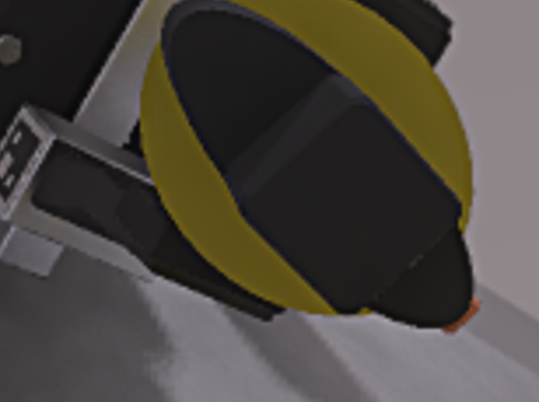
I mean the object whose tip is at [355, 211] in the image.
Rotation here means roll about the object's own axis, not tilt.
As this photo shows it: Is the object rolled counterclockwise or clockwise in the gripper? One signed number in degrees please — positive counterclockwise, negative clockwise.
-16
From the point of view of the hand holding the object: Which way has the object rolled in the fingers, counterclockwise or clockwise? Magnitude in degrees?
Counterclockwise, 16 degrees
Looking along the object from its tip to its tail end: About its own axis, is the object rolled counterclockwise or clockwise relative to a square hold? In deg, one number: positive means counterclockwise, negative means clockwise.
-16
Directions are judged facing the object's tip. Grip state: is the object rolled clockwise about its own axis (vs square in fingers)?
Yes
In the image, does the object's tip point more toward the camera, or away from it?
Toward
